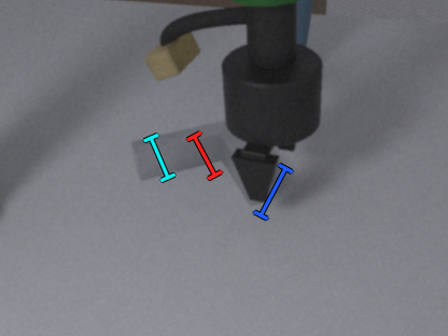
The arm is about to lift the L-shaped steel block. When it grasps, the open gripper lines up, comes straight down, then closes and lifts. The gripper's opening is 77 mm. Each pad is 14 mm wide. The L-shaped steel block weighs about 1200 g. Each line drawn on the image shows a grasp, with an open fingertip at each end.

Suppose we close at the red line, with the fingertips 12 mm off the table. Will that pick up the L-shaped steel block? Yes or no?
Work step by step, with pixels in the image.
Open fingertips: (194, 136) and (214, 175)
Way in: clear.
The fingers overlap it by 23 mm from their tips.
Width at the pads: 23 mm
Once gripped, the pads press on it head-on.
Weight: about 1200 g
Center of mass: (211, 156), 24 mm horizontally from the middle of where it's gripped
The pads can hold that.
Answer: Yes
